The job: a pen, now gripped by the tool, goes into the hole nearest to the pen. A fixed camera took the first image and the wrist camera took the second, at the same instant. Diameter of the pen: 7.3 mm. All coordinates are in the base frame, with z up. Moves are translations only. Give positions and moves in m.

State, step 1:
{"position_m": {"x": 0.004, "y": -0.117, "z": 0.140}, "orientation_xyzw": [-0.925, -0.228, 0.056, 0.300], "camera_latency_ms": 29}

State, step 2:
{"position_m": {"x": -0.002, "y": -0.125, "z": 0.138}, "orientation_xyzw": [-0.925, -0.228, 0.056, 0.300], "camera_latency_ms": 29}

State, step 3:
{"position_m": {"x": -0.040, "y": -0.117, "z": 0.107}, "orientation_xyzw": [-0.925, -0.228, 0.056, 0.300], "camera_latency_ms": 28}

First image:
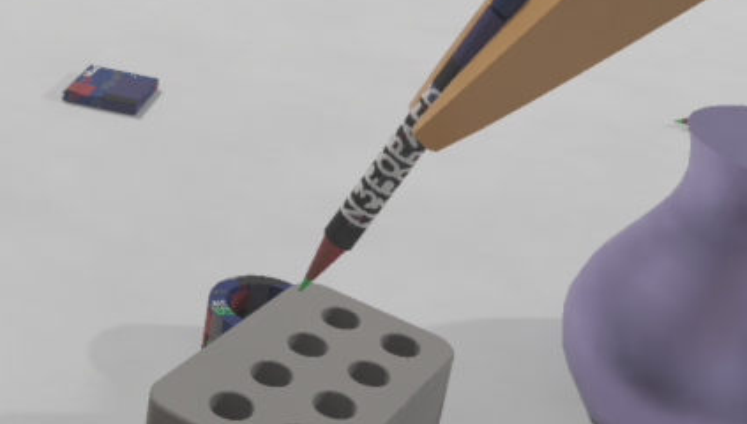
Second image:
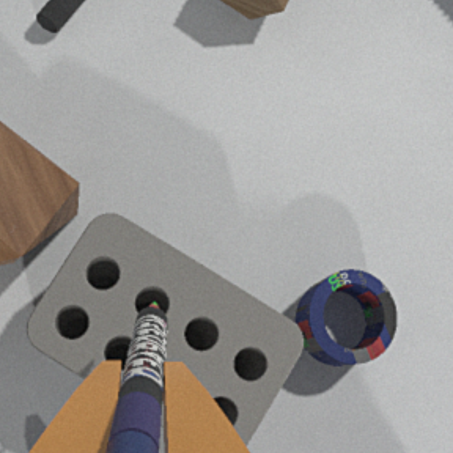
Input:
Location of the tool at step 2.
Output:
{"x": -0.002, "y": -0.125, "z": 0.138}

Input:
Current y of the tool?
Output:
-0.117 m
